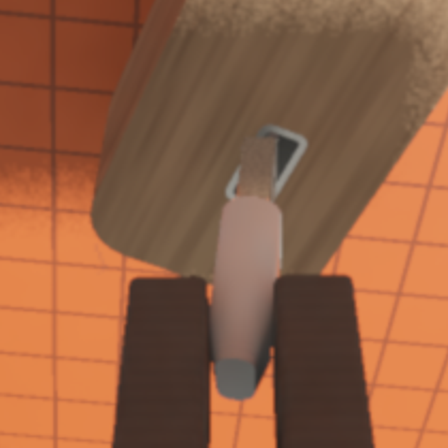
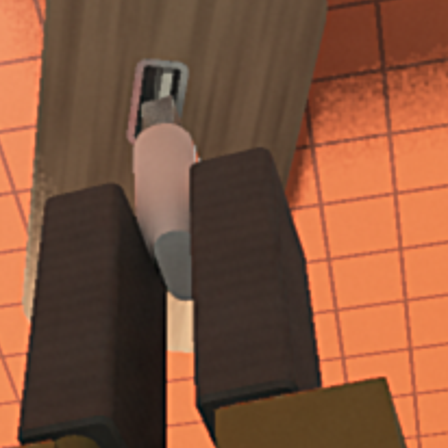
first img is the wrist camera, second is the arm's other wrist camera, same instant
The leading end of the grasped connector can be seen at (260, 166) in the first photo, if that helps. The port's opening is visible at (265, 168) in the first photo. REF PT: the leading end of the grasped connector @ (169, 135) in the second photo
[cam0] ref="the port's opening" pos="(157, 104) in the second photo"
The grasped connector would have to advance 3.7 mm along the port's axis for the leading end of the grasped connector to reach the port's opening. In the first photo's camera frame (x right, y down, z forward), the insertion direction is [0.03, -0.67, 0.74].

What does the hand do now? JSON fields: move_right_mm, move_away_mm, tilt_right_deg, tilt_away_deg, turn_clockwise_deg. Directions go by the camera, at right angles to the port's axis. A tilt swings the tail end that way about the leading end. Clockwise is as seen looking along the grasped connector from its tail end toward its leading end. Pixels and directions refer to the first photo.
{"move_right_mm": 0.7, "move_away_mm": 3.2, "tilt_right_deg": 5, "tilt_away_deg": -10, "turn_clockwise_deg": 25}
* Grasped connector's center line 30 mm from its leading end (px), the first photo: (239, 342)
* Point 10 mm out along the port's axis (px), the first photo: (265, 212)
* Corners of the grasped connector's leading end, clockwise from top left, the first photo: (243, 135), (276, 136), (276, 195), (245, 193)
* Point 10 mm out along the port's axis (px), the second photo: (157, 145)
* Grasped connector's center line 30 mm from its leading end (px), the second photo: (179, 242)
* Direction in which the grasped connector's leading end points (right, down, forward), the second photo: [-0.02, -0.43, 0.90]
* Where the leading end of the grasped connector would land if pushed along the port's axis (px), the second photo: (168, 121)
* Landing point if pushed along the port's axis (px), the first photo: (260, 150)
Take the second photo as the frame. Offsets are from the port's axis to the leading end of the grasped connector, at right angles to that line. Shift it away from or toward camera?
Toward
